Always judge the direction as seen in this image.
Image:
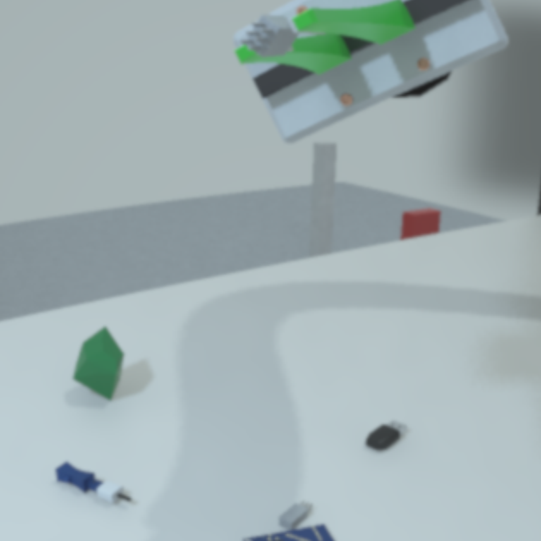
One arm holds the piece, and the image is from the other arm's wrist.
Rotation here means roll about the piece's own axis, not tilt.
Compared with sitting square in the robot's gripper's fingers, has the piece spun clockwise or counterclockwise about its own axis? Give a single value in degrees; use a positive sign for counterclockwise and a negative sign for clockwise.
28
